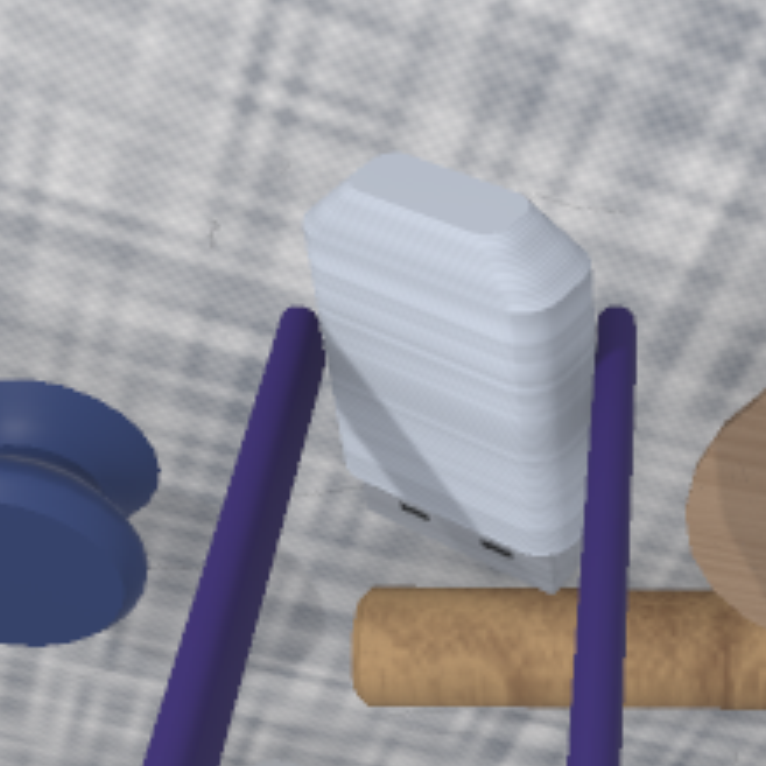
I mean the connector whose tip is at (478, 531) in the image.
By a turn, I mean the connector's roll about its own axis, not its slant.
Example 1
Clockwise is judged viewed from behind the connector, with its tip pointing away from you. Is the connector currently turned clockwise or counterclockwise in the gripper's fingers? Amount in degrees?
clockwise, 31 degrees
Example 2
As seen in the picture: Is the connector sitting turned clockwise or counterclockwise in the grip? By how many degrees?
clockwise, 31 degrees
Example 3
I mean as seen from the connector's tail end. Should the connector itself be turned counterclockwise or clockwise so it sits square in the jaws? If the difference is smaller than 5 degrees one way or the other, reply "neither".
counterclockwise
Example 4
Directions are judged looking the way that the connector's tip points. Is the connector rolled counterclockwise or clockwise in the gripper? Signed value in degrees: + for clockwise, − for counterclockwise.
31
